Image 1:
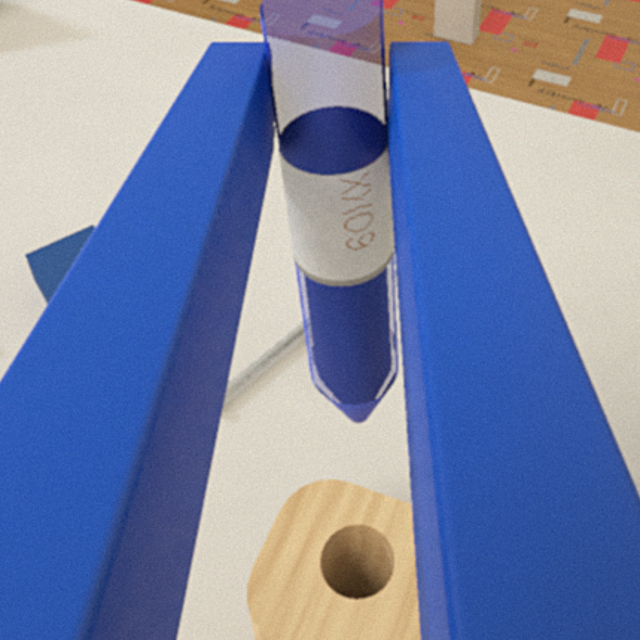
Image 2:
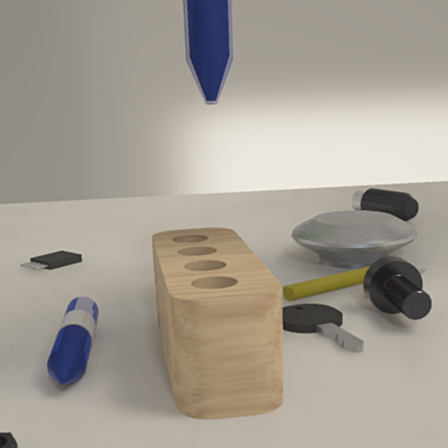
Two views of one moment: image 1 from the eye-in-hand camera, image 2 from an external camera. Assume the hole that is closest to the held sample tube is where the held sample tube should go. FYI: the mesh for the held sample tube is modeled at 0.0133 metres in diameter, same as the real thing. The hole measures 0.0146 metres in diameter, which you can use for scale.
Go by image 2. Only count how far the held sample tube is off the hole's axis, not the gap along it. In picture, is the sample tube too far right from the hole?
Yes

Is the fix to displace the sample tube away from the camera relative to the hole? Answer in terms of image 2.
No

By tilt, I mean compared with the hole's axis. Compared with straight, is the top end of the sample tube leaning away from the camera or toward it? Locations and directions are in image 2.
Toward

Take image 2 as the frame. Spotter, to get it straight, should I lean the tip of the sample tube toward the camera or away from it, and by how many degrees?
Toward the camera, 2°

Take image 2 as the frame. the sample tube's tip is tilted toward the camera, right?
no
